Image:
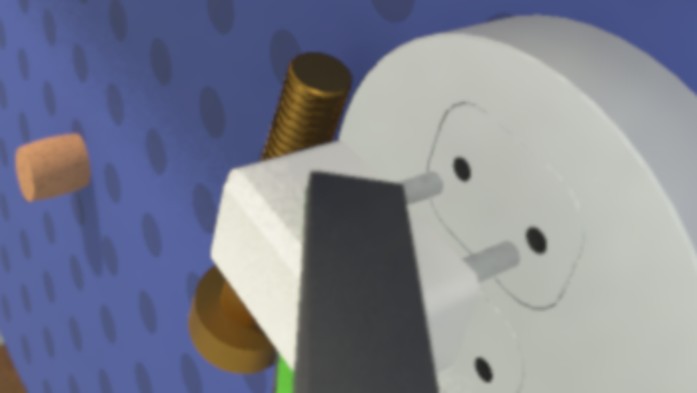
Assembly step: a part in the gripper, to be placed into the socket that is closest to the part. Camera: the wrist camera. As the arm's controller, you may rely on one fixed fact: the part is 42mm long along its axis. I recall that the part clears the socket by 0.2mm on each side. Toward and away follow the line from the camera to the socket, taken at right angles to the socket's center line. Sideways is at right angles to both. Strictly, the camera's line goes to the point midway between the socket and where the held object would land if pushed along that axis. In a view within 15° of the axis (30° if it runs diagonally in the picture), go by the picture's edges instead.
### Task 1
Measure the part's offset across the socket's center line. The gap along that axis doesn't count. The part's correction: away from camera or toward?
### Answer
Toward the camera.
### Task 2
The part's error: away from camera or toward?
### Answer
Away from the camera.
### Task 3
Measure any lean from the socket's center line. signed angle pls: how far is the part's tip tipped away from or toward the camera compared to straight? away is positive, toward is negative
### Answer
+2°
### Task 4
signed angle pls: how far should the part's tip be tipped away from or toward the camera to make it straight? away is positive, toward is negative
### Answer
-2°
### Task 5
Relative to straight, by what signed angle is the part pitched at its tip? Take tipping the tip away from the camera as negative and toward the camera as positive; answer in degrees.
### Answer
-2°
